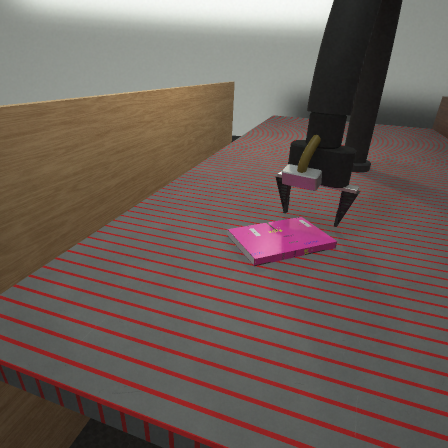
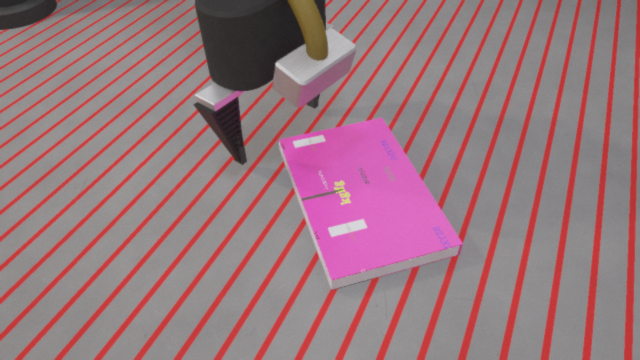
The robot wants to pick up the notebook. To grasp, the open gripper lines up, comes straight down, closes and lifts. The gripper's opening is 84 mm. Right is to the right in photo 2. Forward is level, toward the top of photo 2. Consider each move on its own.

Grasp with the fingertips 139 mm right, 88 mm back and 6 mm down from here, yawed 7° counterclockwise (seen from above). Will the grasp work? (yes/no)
no

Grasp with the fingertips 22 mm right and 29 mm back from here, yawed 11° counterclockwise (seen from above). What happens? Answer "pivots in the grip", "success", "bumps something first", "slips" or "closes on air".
slips

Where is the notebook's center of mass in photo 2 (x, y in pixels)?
(360, 191)

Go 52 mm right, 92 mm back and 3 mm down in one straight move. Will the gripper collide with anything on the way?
Yes
